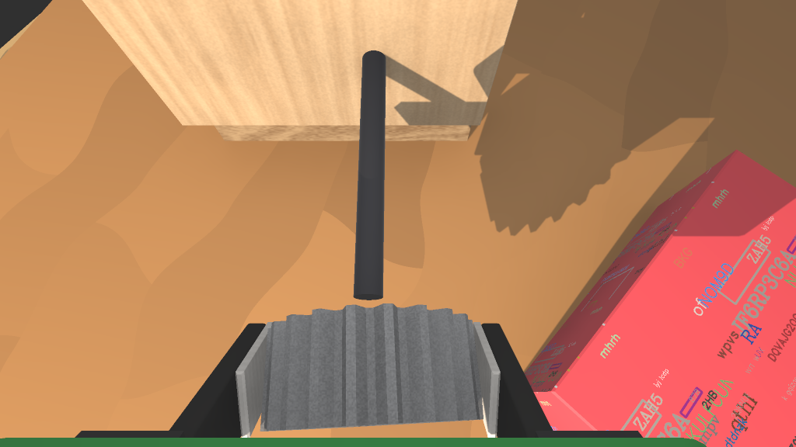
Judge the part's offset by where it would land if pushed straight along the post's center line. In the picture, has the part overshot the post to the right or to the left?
It has overshot to the right.
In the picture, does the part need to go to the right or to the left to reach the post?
It needs to go to the left.
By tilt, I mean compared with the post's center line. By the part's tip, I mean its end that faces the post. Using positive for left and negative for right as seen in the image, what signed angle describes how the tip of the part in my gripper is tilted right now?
2.6°
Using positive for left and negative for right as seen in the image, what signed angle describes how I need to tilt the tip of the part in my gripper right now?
-2.6°
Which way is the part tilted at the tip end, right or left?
Left
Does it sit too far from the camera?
Yes.
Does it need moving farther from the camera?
No.
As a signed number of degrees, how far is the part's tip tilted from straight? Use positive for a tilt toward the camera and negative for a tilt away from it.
-3.8°
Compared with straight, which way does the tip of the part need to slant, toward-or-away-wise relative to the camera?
Toward the camera
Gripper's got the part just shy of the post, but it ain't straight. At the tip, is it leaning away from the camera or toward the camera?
Away
